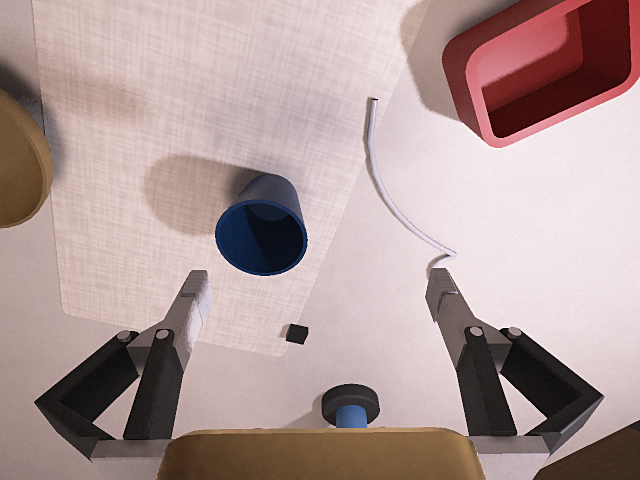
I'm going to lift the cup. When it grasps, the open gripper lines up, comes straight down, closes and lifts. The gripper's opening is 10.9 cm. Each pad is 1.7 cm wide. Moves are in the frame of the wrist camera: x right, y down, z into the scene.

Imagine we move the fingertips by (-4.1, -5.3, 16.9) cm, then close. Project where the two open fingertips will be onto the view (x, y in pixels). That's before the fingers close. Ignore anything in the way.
(220, 208) and (333, 207)

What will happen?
It's held firmly, and lifts cleanly.

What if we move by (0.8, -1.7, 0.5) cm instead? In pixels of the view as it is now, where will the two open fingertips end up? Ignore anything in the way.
(228, 251) and (440, 249)

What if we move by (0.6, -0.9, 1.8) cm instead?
(231, 264) and (428, 262)

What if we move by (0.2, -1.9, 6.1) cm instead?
(241, 244) and (403, 243)

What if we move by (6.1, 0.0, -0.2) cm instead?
(331, 285) and (551, 283)
